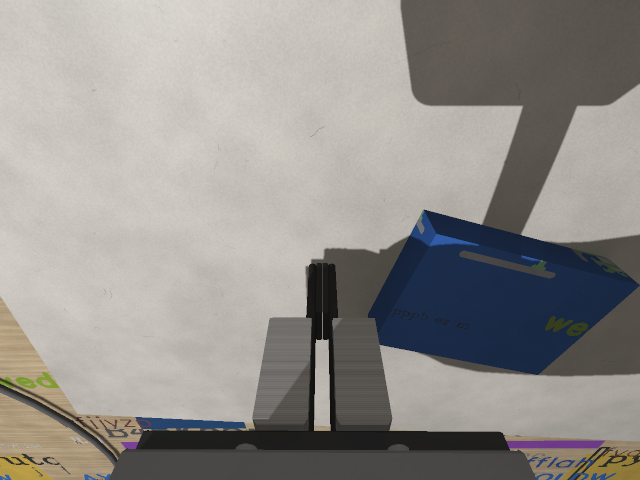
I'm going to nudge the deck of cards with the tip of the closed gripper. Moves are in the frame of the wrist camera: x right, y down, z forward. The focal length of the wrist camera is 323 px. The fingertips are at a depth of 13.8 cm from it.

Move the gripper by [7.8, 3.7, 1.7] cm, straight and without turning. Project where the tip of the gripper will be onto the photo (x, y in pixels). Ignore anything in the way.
[484, 350]

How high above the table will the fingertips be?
2.0 cm

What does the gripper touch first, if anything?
The deck of cards

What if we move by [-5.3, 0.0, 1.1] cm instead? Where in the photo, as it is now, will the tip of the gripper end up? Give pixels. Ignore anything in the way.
[206, 273]

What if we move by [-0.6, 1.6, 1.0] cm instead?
[308, 308]

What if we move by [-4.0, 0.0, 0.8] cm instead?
[233, 274]
